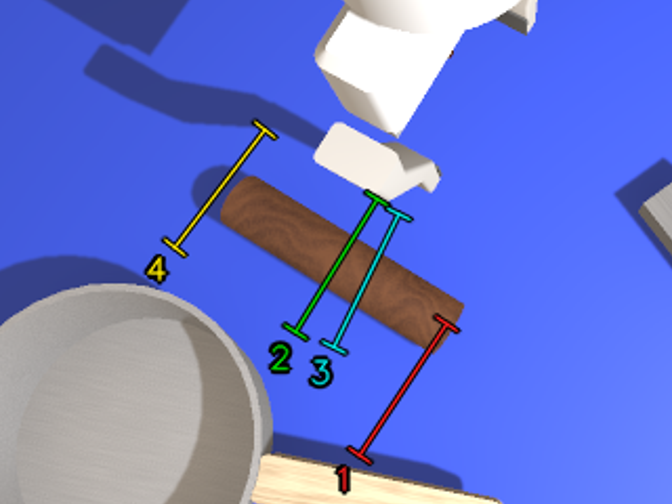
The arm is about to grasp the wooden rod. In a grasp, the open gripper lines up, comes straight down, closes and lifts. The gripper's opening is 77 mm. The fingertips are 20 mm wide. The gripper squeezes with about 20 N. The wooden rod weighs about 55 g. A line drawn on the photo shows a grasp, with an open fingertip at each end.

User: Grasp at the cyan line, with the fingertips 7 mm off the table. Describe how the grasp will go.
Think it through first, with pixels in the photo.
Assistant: Open fingertips: (333, 347) and (398, 214)
Way in: clear.
The fingers overlap it by 23 mm from their tips.
Width at the pads: 32 mm
Once gripped, the pads press on it head-on.
Weight: about 55 g
Center of mass: (342, 263), 13 mm horizontally from the middle of where it's gripped
The pads can hold that.
Answer: It's held firmly, and lifts cleanly.
